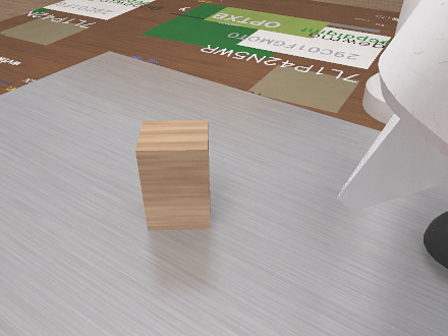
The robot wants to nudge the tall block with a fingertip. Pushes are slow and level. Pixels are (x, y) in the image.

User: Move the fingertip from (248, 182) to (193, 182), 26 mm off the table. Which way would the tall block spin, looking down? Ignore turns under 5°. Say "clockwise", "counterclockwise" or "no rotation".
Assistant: no rotation
